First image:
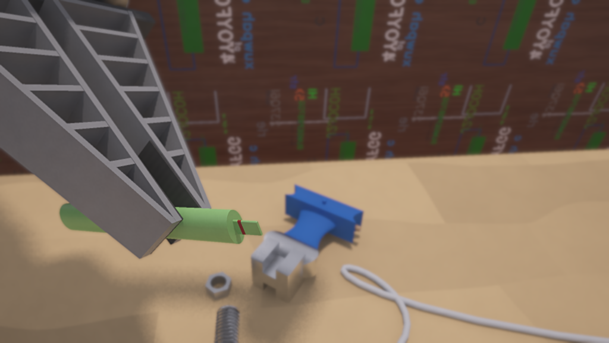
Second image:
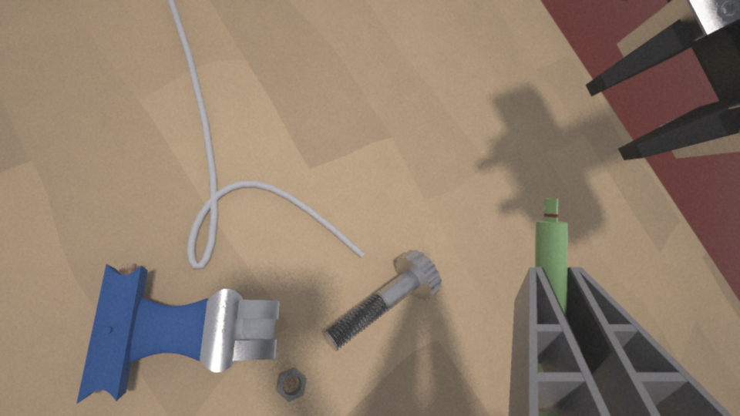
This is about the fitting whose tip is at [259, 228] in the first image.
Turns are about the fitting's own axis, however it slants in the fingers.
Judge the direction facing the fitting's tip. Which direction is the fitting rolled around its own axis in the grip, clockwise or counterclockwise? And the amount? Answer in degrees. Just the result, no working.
counterclockwise, 24 degrees
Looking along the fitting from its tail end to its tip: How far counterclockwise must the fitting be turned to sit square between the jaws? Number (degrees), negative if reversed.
24
